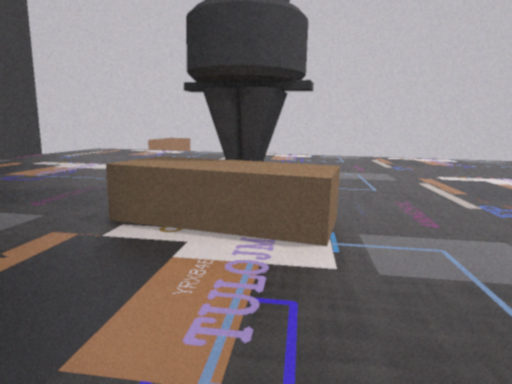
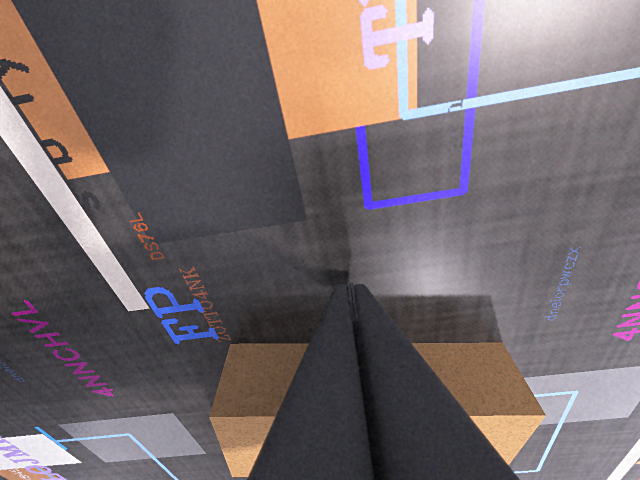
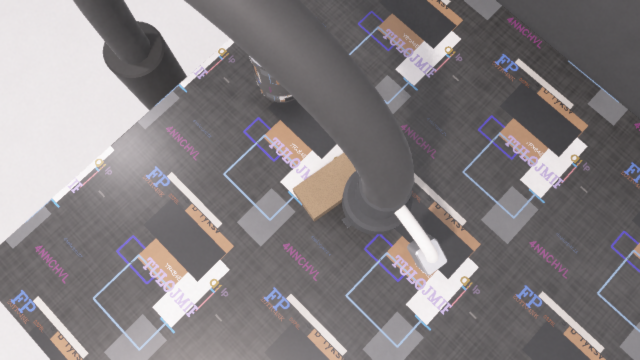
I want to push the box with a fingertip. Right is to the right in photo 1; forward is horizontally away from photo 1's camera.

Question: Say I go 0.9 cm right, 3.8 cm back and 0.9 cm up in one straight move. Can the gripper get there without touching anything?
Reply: No
